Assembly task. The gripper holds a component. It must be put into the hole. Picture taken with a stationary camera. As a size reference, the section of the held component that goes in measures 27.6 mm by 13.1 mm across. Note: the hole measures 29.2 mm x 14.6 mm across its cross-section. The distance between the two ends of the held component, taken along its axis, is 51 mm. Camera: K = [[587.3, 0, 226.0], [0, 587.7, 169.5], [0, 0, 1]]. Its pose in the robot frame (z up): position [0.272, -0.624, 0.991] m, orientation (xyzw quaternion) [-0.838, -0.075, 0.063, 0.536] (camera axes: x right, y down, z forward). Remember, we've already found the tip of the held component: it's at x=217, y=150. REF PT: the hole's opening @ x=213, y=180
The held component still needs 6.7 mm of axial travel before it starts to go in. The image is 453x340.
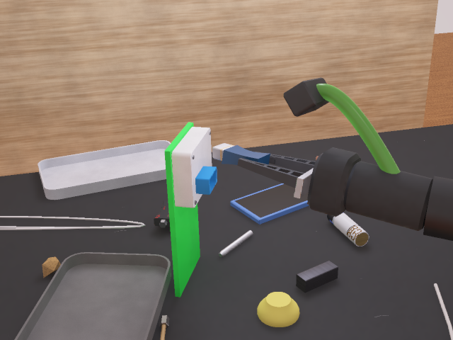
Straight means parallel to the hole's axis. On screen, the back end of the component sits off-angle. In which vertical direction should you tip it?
Up

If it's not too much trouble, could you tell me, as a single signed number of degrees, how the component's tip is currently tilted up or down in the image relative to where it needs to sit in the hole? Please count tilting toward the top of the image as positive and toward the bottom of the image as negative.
+10°

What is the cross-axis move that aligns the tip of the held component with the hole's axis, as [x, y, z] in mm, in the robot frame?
[0.1, 4.6, -36.2]

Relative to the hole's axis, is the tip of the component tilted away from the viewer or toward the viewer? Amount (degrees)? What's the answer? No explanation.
10 degrees away

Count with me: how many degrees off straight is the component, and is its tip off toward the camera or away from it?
10 degrees, away from the camera.

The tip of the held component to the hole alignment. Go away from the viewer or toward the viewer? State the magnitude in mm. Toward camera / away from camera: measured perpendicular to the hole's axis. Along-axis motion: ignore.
Can't tell exactly from this view: somewhere between 14.0 mm away and 33.0 mm away. I'd look again from closer, or from another side.

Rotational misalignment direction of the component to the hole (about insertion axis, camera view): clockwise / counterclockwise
clockwise

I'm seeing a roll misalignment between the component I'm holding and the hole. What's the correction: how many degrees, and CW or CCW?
11° CCW

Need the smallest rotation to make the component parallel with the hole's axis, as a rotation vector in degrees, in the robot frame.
[0, -5, 14]
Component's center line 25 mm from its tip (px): x=239, y=156
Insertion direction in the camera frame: [-0.97, -0.07, 0.21]
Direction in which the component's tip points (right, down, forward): [-0.89, -0.24, 0.38]
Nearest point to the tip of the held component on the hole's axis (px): x=219, y=181
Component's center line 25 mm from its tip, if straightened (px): x=241, y=152
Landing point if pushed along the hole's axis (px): x=211, y=150
